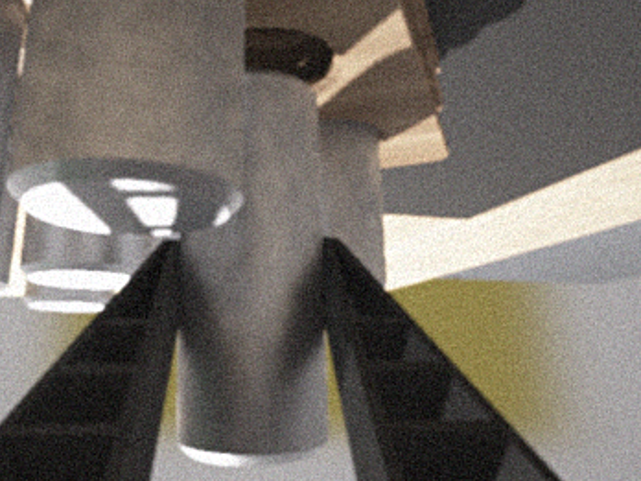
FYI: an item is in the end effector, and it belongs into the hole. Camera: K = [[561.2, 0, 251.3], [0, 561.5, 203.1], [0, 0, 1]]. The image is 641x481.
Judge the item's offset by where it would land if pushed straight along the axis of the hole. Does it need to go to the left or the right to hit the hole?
right
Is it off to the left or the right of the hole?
left
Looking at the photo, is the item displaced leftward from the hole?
Yes
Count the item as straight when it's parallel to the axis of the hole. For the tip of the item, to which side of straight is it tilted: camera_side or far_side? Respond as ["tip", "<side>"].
["tip", "camera_side"]
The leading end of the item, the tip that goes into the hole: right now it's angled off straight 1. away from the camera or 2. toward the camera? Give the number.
2
